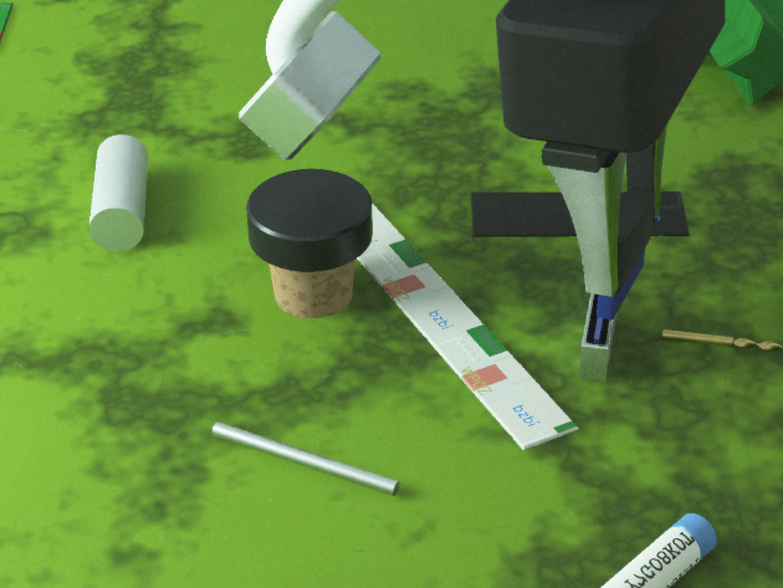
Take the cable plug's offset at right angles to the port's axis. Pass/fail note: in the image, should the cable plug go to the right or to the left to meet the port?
To the left

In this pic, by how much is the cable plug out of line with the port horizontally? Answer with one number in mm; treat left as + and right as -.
-5.9 mm

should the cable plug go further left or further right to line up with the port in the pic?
further left

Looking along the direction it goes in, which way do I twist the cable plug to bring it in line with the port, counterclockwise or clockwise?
Twist it 13° counterclockwise.

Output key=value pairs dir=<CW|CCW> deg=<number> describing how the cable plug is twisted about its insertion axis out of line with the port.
dir=CW deg=13

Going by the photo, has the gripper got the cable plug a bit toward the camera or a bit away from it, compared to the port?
A bit away from the camera, 2.8 mm.

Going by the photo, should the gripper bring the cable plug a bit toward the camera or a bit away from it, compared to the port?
A bit toward the camera, 2.8 mm.
